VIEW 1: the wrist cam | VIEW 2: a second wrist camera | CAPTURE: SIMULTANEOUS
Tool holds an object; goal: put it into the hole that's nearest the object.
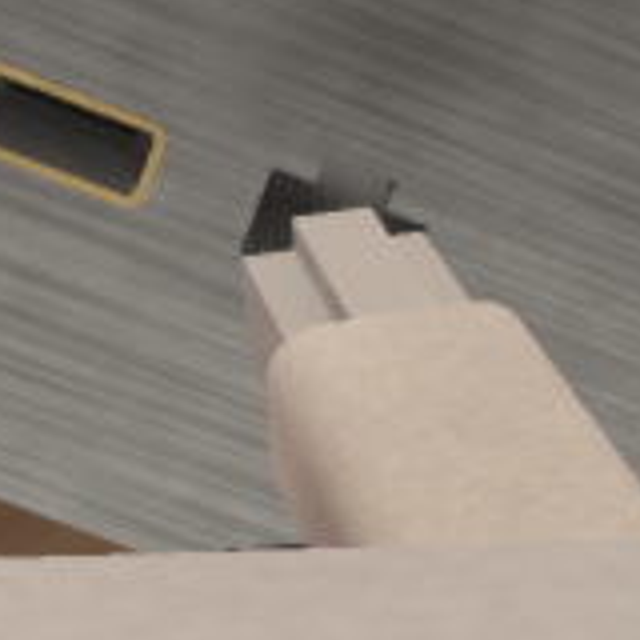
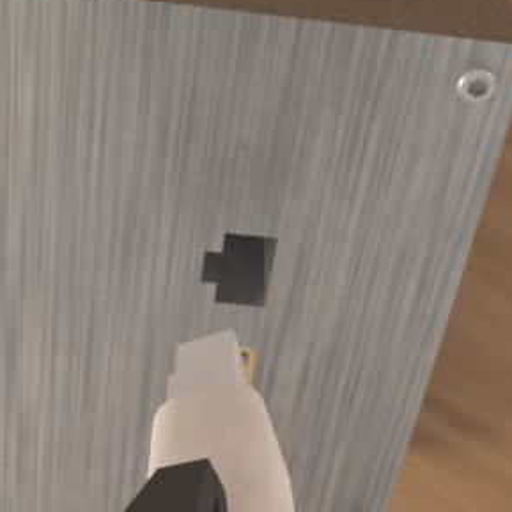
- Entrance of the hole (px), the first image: (333, 239)
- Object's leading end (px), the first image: (334, 290)
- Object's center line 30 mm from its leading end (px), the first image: (473, 528)
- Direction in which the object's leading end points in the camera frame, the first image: [-0.25, -0.38, 0.89]
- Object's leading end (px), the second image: (220, 380)
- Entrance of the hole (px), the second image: (245, 270)
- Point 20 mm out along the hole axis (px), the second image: (245, 386)
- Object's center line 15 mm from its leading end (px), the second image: (222, 454)
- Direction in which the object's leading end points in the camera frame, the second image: [-0.04, -0.21, 0.98]
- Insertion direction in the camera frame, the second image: [0.00, -0.51, 0.86]
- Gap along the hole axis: 19.5 mm
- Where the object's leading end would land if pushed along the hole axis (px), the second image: (223, 268)
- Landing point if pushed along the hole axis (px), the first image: (349, 203)
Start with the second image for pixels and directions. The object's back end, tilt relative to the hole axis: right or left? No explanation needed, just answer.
Right
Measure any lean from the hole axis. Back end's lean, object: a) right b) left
a
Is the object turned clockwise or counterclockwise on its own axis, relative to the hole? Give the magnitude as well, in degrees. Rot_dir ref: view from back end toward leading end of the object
Counterclockwise, 24°
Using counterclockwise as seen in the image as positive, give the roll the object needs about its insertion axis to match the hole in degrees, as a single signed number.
-24
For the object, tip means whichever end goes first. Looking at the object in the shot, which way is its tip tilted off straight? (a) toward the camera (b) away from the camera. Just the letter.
b
